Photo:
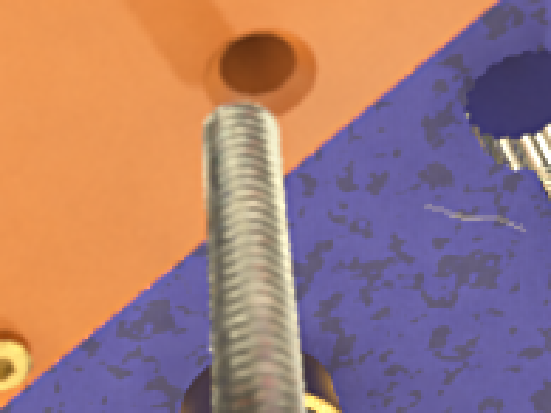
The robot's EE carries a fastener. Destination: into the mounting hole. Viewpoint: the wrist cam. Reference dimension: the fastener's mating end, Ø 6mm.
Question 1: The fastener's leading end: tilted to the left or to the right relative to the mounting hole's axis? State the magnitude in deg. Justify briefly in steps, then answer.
Leading end at (239, 128)
20 mm back along its center line: (253, 330)
If it were straight, that would be at (288, 325)
The difference has a component of 34.9 px to the left
At about 14.97 px/mm, that's 34.9 / 14.97 = 2.3 mm
Its back end leans asin(2.3 / 20) = 7° that way, so its leading end points to the right
Final answer: right, 7 degrees
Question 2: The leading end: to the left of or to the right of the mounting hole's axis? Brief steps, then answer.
Leading end at (239, 128), mounting hole at (260, 75)
Gap along the axis ≈ 3.1 mm
Pushed straight in, it lands at (233, 103)
Its miss has a component of 33.5 px to the left
Scale that way ≈ 12.61 px/mm
Offset = 33.5 / 12.61 = 2.7 mm
Final answer: left
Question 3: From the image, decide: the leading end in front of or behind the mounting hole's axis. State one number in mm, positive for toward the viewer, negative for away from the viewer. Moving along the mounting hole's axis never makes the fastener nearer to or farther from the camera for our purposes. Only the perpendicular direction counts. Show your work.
Leading end at (239, 128), mounting hole at (260, 75)
Gap along the axis ≈ 3.1 mm
Pushed straight in, it lands at (233, 103)
Its miss has a component of 20.0 px away from the viewer
Scale that way ≈ 9.92 px/mm
Offset = 20.0 / 9.92 = 2.0 mm
Final answer: -2.0
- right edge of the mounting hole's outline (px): (299, 65)
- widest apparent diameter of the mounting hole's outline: 79 px
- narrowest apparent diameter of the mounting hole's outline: 62 px
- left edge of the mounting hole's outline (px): (222, 85)
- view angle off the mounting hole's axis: 39 degrees
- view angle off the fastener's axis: 41 degrees
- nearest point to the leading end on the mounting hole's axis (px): (267, 100)
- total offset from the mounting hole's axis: 3.3 mm
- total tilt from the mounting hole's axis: 7 degrees
